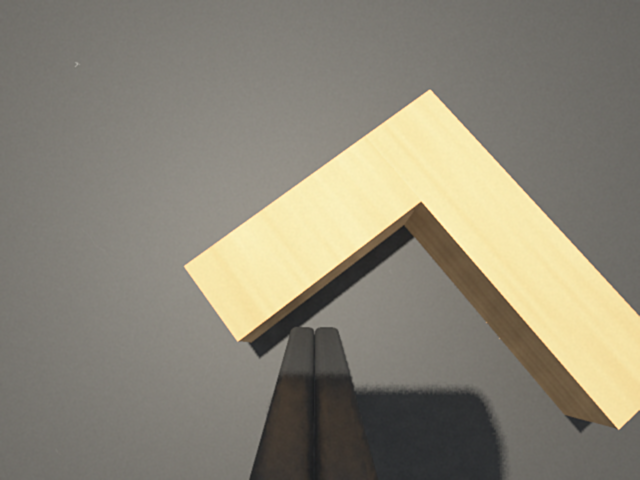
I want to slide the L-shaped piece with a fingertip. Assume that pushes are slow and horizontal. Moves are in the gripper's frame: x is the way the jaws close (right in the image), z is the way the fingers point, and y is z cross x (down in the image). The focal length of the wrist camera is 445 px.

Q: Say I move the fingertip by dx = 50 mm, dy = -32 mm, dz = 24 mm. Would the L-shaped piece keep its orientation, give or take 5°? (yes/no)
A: yes

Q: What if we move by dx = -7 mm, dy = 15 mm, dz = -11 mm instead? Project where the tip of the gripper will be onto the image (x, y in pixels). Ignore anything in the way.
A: (289, 402)
